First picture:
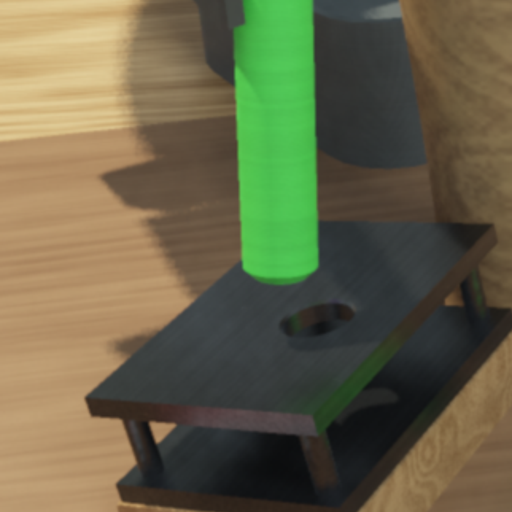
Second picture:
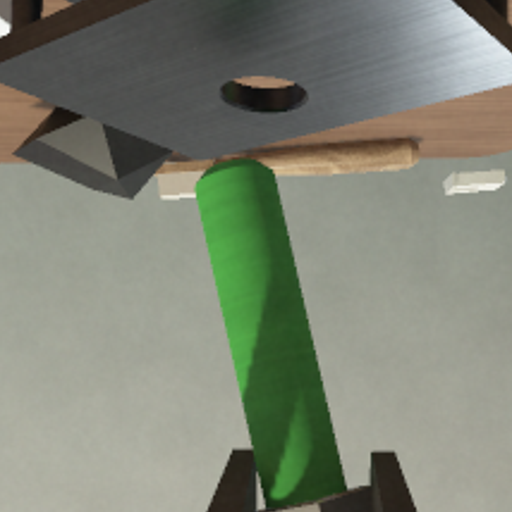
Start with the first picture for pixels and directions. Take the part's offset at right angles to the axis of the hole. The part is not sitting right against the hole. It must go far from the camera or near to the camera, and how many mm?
Far from the camera, by 3.9 mm.
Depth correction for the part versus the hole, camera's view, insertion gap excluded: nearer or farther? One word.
farther
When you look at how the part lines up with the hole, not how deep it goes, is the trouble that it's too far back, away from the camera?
No
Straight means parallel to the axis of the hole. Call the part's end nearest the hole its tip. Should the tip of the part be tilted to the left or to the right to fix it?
The tip should be tilted to the right.
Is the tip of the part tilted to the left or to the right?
The tip is tilted to the left.
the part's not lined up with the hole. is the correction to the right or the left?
to the right
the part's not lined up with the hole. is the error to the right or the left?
to the left
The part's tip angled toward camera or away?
toward
